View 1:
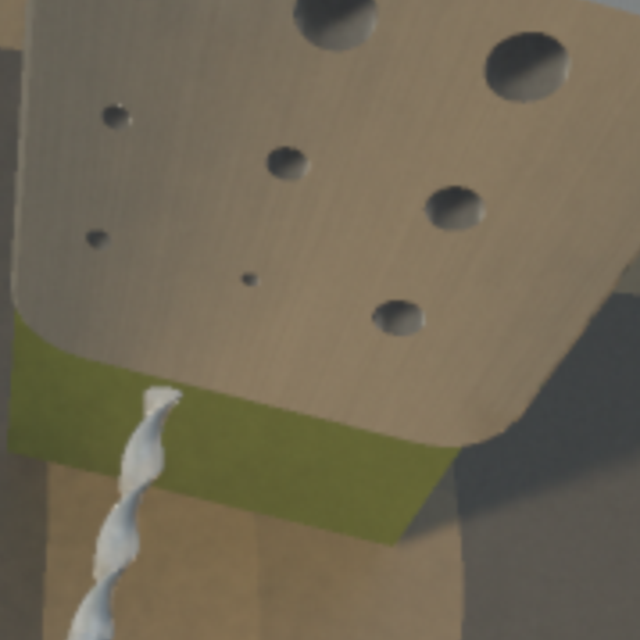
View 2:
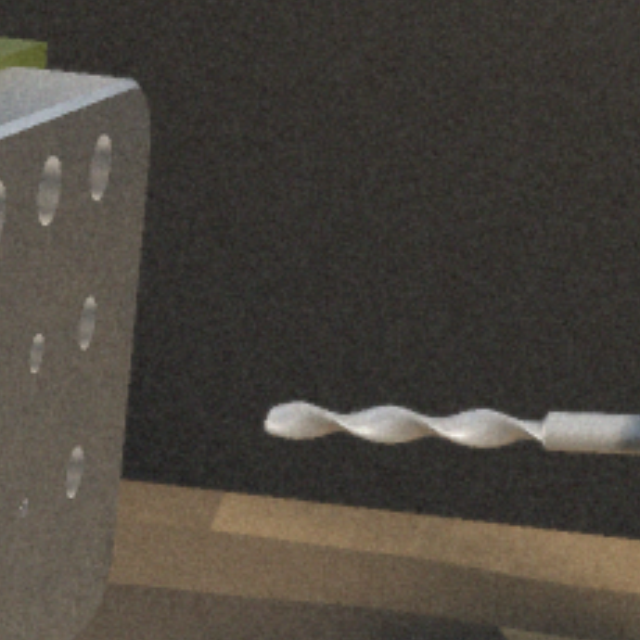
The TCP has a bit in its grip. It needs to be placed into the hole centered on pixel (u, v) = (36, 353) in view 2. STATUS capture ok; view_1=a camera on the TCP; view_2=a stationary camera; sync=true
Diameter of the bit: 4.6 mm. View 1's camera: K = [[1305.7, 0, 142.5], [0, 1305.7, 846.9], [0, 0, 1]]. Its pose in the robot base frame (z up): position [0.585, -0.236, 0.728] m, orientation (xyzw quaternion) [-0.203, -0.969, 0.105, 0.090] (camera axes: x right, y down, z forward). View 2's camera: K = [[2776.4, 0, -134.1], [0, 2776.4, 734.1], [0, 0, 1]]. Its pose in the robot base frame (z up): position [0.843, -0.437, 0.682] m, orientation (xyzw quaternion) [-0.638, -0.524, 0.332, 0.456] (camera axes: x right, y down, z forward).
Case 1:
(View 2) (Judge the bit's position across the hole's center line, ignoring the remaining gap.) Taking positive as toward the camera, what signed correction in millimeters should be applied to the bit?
-8.0 mm

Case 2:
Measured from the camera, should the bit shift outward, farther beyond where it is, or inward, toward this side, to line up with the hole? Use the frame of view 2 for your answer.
Outward

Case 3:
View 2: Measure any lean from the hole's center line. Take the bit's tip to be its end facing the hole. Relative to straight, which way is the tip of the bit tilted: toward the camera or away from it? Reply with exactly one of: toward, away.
away

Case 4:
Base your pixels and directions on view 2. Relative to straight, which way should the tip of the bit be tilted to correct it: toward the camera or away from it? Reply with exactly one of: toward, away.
toward

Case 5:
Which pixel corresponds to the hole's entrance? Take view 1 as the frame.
[287, 164]

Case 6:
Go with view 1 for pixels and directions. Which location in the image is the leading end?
[163, 394]

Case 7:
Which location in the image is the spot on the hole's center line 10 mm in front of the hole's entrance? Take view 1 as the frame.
[273, 232]

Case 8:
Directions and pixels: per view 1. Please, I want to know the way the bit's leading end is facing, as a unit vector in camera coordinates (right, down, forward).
[0.23, -0.89, 0.38]

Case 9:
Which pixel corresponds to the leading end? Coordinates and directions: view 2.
[270, 419]

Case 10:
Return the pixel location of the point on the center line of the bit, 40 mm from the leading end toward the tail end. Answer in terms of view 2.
[596, 433]

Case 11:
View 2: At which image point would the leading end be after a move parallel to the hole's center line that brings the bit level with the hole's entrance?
[13, 380]

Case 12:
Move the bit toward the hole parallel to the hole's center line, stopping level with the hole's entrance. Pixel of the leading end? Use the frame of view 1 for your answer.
[215, 156]
